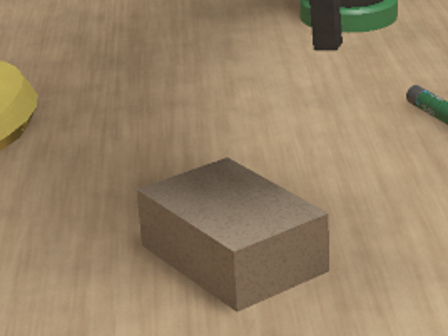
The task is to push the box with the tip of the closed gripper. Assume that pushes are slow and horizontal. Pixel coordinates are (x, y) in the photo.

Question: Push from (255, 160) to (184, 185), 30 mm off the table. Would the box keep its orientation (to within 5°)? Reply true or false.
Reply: false

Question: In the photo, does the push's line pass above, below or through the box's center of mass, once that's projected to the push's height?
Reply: Above it
